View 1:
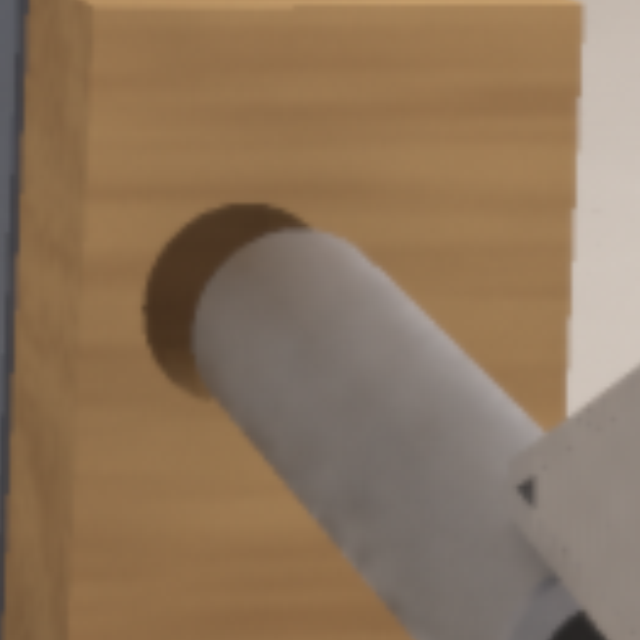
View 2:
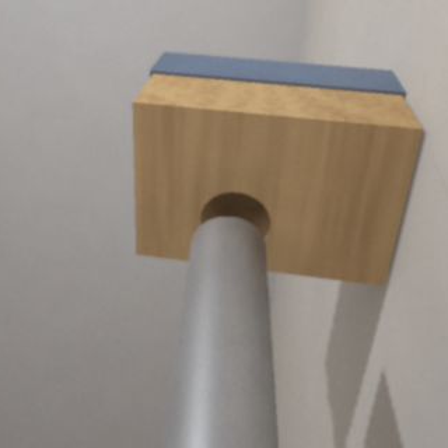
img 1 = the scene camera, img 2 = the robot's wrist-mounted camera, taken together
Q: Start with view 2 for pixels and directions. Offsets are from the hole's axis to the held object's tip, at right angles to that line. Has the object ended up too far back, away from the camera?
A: No

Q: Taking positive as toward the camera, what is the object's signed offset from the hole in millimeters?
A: +0.9 mm

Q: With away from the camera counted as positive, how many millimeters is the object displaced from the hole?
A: -0.9 mm

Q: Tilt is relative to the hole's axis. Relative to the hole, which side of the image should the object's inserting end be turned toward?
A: Right

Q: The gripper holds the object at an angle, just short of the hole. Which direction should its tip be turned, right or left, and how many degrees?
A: Right, 4 degrees

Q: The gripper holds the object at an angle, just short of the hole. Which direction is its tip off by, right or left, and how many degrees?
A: Left, 4 degrees

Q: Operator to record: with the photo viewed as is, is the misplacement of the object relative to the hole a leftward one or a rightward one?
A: Leftward

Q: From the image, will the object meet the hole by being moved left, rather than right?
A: No
